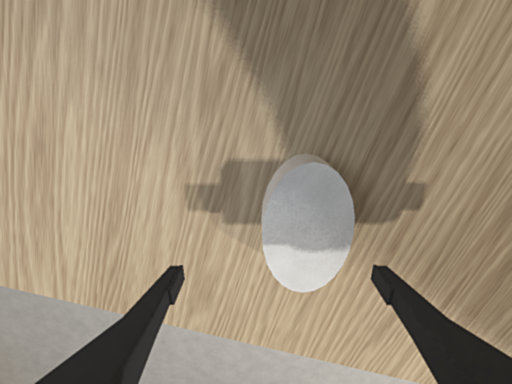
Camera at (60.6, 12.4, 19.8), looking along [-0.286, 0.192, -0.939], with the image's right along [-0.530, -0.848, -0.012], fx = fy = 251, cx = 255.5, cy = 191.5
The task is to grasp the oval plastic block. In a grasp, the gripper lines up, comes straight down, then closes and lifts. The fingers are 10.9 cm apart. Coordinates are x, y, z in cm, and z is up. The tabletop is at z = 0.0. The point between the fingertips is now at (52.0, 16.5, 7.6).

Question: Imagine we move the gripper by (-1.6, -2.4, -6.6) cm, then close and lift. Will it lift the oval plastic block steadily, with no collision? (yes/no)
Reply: yes

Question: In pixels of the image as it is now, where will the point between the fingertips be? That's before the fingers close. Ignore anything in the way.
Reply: (306, 221)

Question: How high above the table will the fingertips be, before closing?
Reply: 1.0 cm

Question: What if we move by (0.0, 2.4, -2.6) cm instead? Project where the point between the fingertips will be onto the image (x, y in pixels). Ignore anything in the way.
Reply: (245, 262)

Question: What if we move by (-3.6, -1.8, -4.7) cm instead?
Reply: (316, 255)
